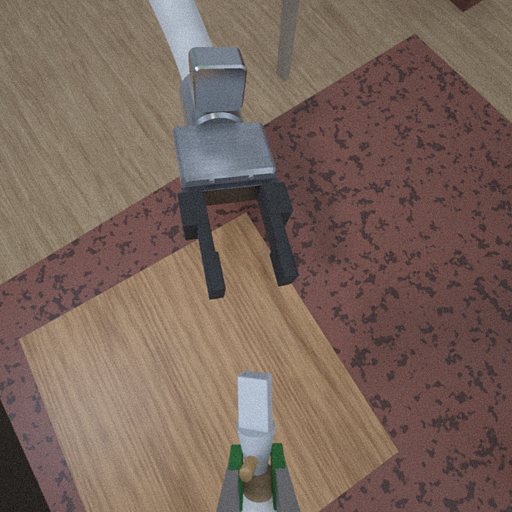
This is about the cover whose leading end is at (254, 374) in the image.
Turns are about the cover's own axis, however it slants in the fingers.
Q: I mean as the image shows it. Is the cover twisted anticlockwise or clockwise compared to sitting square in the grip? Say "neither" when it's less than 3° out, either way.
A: Clockwise
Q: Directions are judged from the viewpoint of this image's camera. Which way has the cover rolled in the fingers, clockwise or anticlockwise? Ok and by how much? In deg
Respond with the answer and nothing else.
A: 19° clockwise
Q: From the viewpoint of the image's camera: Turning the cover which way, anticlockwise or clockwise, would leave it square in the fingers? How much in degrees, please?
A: 19° anticlockwise
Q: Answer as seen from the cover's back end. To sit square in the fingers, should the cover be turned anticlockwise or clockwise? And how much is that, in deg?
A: 19° clockwise
